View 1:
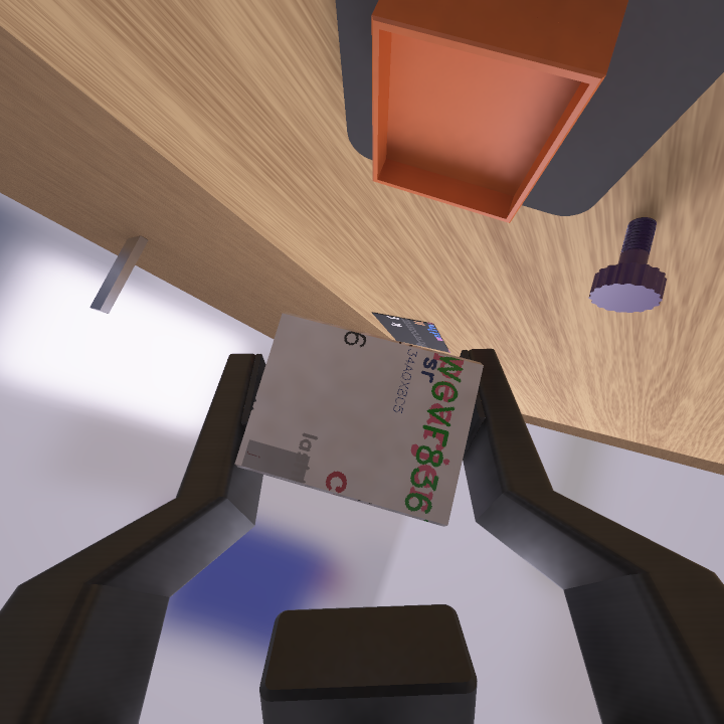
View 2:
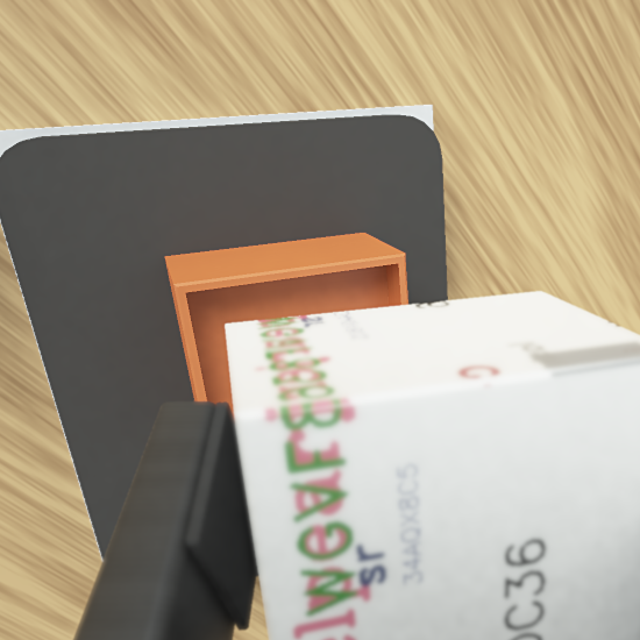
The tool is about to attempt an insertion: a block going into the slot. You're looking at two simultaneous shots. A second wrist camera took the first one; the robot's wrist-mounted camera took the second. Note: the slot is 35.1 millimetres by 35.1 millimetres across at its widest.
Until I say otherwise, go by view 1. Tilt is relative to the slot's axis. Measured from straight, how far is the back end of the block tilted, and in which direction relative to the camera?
2°, away from the camera
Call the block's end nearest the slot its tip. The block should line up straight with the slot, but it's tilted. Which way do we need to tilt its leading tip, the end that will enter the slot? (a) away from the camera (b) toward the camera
a
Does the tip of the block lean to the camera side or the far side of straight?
It leans to the camera side, by 2°.
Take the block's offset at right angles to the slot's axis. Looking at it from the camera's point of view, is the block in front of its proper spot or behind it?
behind
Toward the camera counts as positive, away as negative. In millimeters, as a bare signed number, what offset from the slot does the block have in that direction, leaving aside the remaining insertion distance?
-7.4
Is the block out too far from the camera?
Yes
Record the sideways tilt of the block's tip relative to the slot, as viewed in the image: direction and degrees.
Left, 6°
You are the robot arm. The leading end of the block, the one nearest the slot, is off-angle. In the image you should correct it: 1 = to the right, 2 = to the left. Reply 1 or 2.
1
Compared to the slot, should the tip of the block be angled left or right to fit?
Right.
